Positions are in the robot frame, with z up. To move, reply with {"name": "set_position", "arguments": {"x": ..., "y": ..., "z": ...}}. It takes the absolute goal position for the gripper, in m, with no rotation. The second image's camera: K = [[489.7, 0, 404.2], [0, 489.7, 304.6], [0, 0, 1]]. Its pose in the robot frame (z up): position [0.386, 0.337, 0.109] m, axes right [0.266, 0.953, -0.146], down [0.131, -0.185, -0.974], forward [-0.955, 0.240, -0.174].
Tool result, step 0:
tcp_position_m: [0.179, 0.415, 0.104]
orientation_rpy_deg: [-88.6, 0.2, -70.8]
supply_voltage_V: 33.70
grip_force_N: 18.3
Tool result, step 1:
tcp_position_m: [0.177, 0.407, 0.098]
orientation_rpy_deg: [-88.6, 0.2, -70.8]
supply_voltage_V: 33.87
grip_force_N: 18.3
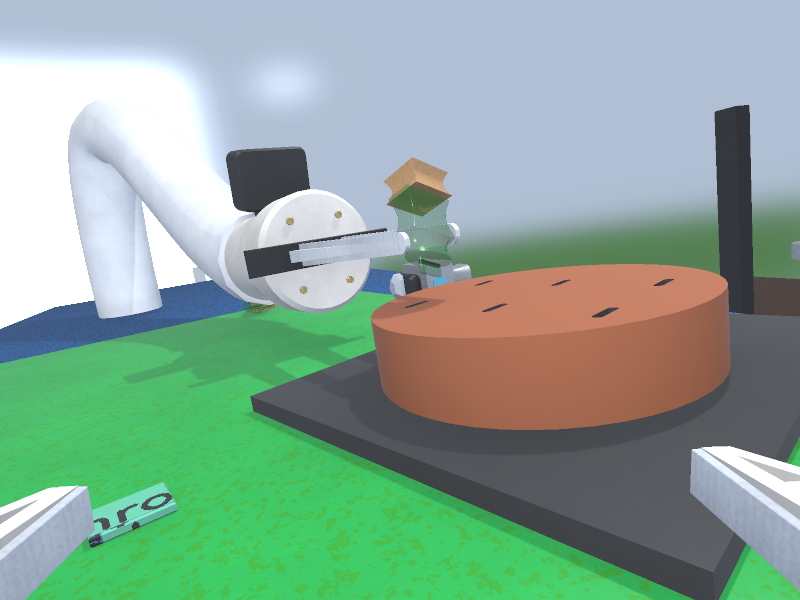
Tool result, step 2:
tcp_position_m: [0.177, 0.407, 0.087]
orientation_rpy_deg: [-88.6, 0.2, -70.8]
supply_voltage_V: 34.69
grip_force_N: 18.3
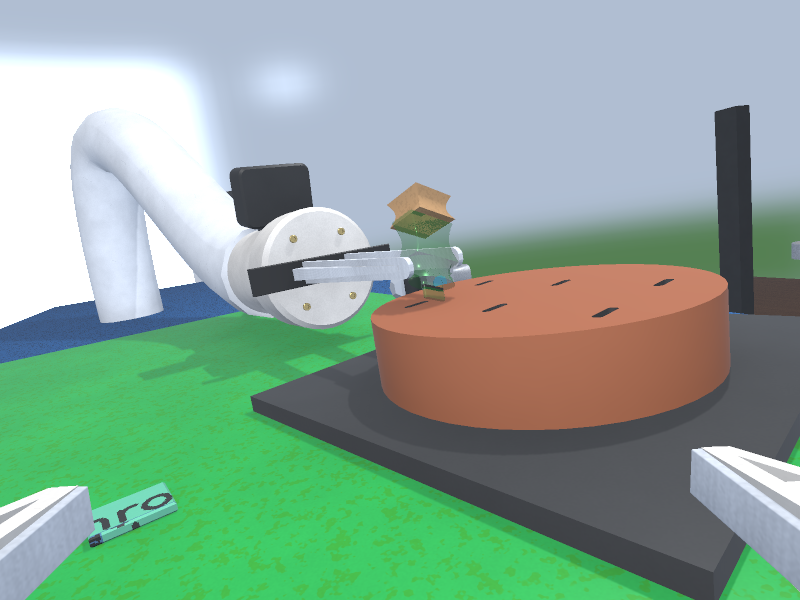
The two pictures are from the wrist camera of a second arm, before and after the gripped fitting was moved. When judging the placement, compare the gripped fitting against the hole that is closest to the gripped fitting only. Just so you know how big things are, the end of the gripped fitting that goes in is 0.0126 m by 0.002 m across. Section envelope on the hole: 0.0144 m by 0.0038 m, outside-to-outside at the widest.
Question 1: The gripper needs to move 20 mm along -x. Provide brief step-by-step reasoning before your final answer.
Now at [0.177, 0.407, 0.087]
Move by [-0.020, 0.000, 0.000]
x: 0.177 - 0.020 = 0.157
y: 0.407 + 0.000 = 0.407
z: 0.087 + 0.000 = 0.087
So: {"name": "set_position", "arguments": {"x": 0.157, "y": 0.407, "z": 0.087}}
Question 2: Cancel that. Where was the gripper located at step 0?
[0.179, 0.415, 0.104]
